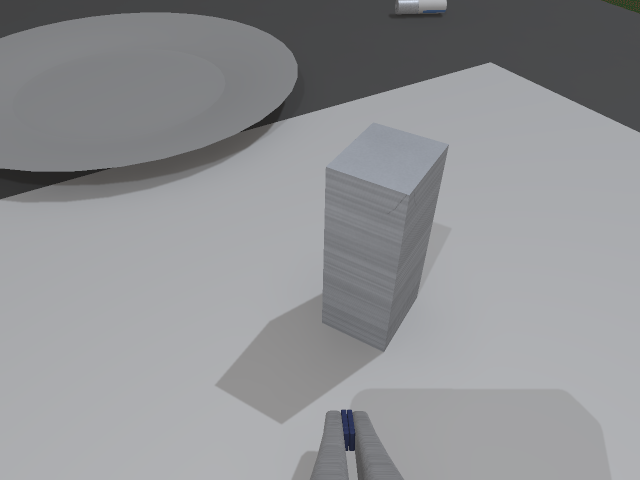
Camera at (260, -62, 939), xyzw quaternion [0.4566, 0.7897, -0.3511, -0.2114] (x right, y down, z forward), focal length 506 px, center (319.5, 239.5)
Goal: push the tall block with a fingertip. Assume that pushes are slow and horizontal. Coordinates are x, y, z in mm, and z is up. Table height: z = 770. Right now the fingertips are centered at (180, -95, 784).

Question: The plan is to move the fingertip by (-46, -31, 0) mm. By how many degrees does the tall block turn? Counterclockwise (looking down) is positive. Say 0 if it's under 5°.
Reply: -21
